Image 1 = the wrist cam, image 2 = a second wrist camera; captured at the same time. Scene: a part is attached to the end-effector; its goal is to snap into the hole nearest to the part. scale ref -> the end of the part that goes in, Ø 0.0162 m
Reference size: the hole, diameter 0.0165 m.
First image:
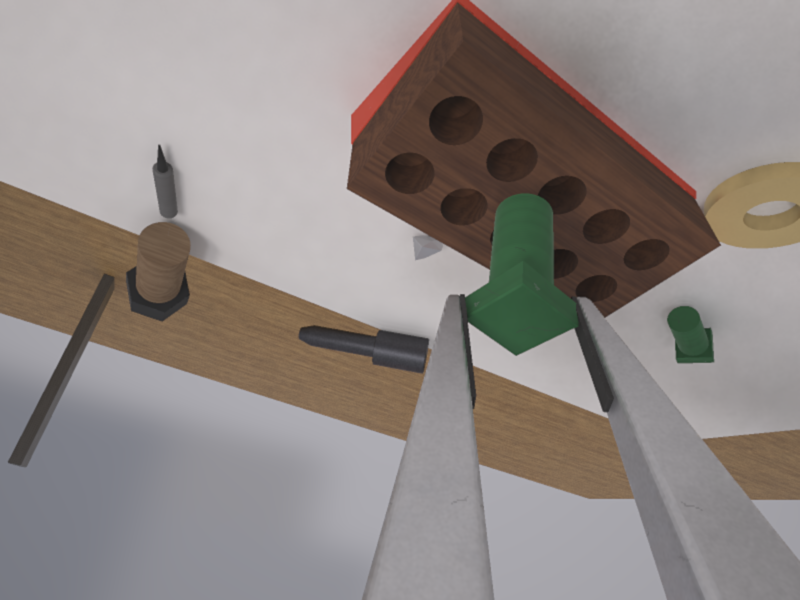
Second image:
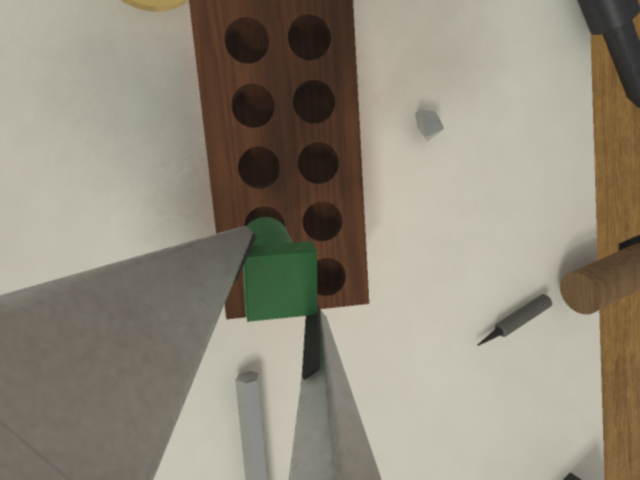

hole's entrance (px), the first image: [511, 160]
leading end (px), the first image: [523, 216]
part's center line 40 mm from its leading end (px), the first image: [518, 322]
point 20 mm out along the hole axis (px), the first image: [520, 199]
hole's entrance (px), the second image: [264, 226]
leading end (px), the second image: [265, 239]
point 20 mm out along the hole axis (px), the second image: [264, 235]
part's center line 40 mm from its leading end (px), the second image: [281, 286]
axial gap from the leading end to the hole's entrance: 27.9 mm
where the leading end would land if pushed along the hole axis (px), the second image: [264, 226]
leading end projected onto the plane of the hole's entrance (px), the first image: [511, 160]

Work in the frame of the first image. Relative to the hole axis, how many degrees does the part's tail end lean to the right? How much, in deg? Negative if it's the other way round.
-9

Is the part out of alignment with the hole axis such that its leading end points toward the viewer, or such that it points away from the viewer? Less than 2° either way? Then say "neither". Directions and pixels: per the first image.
away

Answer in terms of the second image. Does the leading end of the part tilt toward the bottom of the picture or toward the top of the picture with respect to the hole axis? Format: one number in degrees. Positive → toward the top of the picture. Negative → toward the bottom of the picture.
+8

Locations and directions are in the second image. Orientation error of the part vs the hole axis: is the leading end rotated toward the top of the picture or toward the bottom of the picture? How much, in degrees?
up, 8°
